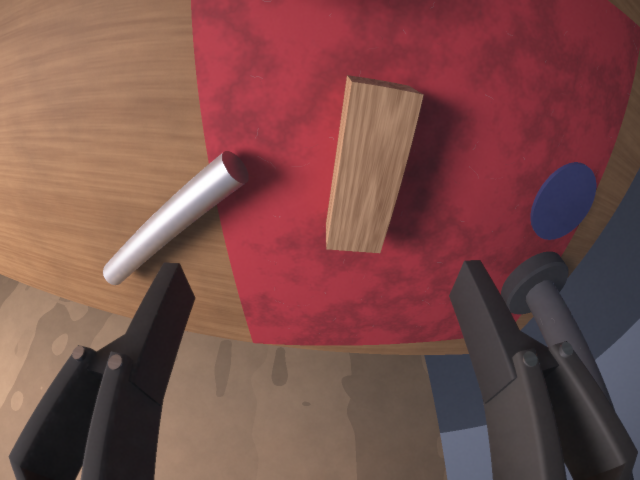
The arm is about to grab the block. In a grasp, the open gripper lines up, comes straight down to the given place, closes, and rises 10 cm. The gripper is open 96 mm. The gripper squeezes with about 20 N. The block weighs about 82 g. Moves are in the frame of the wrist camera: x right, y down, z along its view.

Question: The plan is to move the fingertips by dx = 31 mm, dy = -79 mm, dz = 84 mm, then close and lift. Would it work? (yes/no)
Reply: yes

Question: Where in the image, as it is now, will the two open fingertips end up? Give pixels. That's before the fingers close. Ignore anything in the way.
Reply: [294, 141] and [437, 144]

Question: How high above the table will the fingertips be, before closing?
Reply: 7 mm
